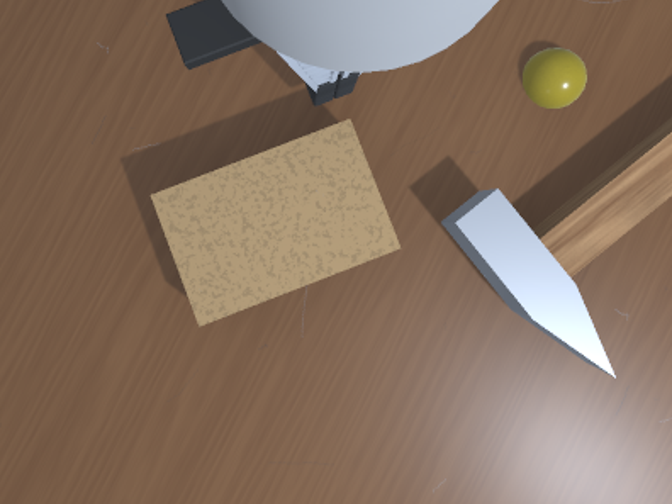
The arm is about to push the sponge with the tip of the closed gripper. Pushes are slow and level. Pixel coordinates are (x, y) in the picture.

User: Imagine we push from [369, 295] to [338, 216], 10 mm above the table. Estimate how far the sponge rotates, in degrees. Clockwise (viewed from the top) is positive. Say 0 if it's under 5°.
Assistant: -22
